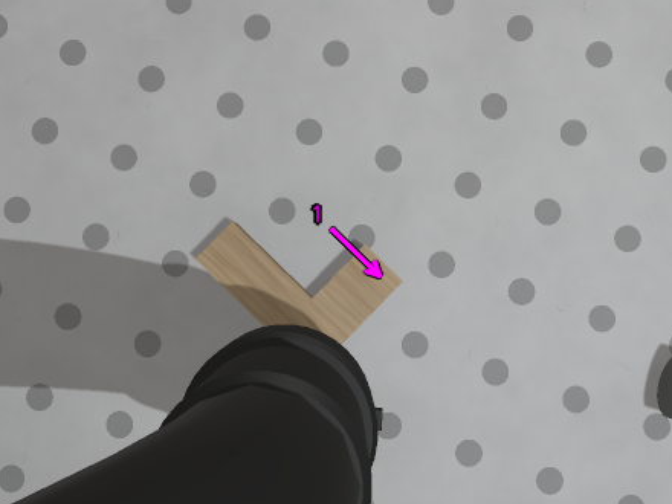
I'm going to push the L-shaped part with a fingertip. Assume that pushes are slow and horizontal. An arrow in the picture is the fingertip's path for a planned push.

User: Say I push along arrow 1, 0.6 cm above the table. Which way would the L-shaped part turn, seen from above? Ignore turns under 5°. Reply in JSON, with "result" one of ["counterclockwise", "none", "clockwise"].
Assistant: {"result": "clockwise"}
